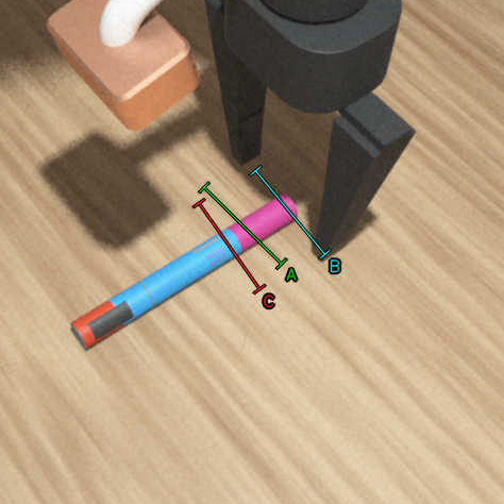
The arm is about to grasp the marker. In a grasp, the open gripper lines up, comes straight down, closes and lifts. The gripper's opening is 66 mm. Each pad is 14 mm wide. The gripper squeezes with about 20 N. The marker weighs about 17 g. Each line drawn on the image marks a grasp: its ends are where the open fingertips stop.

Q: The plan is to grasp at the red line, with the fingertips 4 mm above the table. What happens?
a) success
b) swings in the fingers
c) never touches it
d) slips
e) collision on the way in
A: a
